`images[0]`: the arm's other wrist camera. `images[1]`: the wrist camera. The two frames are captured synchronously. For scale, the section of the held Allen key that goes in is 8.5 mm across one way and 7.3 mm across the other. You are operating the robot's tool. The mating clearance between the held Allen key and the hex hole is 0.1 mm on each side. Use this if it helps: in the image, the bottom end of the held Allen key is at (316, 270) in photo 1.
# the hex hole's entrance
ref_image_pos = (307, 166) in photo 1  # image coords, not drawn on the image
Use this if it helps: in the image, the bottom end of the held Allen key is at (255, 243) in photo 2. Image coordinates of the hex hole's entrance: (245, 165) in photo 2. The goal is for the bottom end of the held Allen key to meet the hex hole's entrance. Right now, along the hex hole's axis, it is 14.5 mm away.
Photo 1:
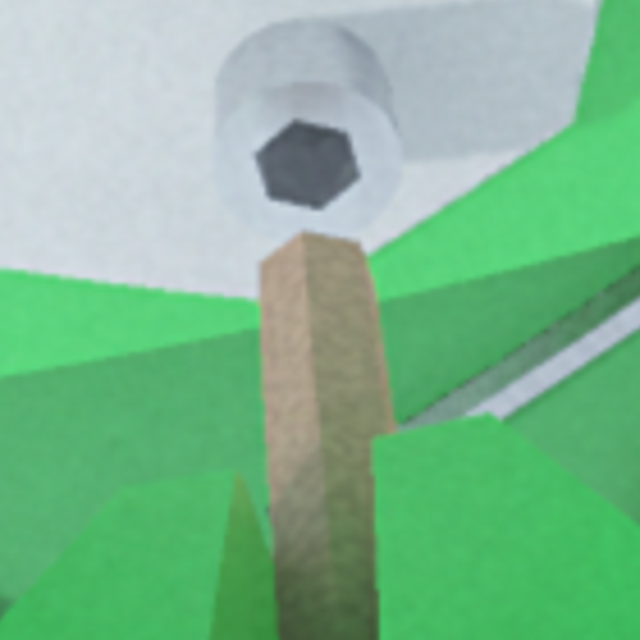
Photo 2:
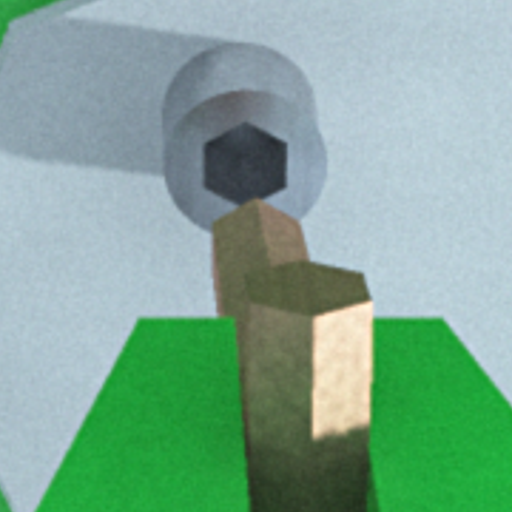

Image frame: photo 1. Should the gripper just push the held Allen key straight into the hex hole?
Not yet. Tilt the held Allen key's tail end 5.4° toward the camera, pivoting on its tip. Then push it straight in.
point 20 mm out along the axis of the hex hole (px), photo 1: (321, 315)
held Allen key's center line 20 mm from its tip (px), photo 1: (336, 477)
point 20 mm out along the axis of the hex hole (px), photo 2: (258, 275)
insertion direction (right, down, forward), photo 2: [0.00, -0.27, 0.96]
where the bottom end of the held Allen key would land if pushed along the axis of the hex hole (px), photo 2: (246, 166)
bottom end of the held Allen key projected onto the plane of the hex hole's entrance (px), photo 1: (306, 165)
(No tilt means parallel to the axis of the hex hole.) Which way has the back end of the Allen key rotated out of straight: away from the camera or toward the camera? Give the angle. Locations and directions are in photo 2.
Toward the camera, 5.2°
